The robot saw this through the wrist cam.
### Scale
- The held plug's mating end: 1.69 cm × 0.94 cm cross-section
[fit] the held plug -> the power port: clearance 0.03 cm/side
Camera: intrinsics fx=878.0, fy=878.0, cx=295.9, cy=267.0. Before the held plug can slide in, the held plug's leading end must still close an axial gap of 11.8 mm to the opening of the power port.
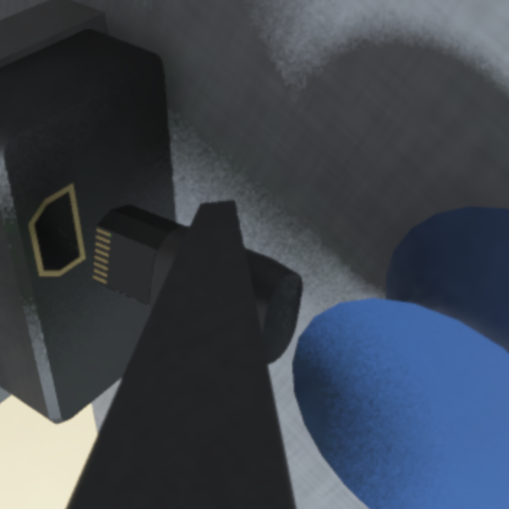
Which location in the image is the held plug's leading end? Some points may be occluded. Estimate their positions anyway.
[109, 247]
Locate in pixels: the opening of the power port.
[57, 236]
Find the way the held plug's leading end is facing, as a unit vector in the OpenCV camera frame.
[-0.84, -0.32, 0.43]
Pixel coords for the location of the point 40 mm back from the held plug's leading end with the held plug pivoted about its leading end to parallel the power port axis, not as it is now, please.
[265, 329]
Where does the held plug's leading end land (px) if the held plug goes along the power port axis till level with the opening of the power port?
[69, 225]
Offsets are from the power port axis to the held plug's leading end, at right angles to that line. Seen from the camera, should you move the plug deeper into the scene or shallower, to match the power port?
Shallower
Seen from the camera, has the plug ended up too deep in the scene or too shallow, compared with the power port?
Too deep
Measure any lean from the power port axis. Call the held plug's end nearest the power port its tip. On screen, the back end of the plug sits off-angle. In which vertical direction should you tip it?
Down
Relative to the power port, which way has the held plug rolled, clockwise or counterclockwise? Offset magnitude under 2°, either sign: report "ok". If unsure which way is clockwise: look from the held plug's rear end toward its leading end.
Clockwise
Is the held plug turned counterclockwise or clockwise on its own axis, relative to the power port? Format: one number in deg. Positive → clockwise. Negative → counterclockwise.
+18.4
